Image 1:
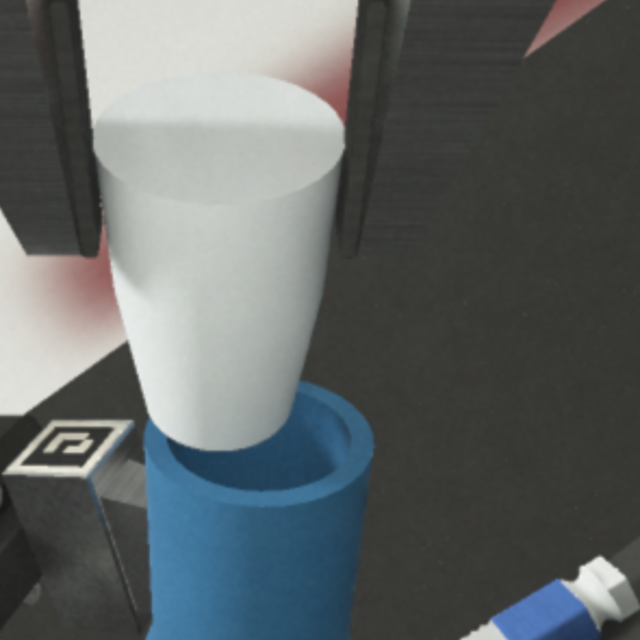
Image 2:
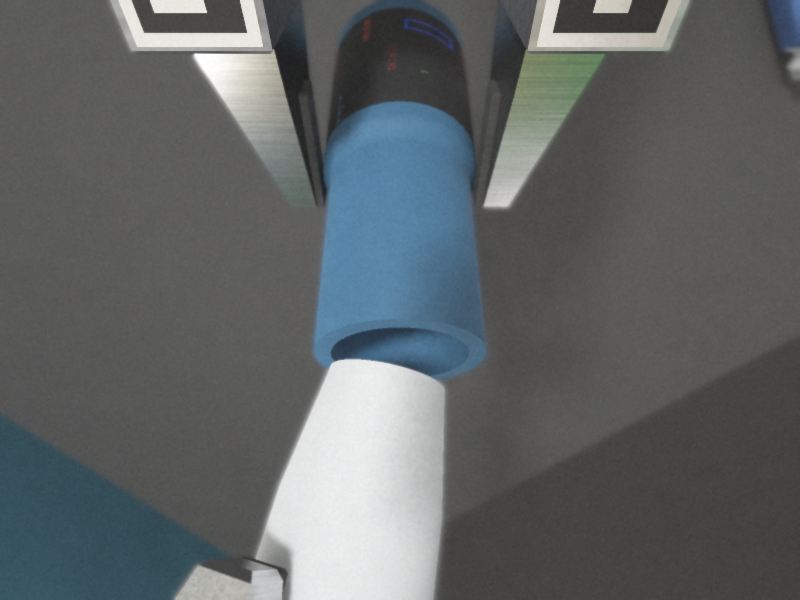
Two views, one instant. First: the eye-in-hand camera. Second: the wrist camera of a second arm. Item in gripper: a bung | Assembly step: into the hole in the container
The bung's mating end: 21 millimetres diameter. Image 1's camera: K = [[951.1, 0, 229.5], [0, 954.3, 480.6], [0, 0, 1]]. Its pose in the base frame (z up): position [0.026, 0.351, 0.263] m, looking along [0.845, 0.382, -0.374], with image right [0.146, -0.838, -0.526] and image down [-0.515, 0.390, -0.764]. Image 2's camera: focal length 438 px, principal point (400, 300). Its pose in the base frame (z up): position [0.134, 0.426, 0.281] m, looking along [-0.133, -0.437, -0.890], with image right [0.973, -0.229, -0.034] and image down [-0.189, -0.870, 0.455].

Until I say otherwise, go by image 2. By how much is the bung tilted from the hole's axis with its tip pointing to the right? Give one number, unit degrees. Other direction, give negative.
11

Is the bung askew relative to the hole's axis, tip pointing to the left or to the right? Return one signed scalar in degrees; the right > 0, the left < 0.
11

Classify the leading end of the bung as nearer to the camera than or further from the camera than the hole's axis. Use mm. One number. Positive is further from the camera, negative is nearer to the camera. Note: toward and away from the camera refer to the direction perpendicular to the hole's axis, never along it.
-4.3

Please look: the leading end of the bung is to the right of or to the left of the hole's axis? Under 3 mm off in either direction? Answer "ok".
ok

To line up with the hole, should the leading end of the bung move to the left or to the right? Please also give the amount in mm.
1.9 mm right

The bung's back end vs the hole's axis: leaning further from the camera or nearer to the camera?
further

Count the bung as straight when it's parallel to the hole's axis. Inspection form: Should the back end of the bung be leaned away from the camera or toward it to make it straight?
The back end should be leaned 4° toward the camera.
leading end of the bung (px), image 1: (219, 396)
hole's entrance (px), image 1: (258, 434)
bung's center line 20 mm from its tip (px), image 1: (219, 249)
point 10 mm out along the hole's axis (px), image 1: (262, 359)
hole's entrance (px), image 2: (400, 356)
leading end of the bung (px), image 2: (387, 379)
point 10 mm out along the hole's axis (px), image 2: (400, 420)
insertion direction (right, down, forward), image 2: [0.00, -0.88, 0.48]
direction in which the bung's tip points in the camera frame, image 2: [0.20, -0.89, 0.41]
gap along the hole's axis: 5.2 mm
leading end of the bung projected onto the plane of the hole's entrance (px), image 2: (387, 345)
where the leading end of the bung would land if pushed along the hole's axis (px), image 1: (219, 434)
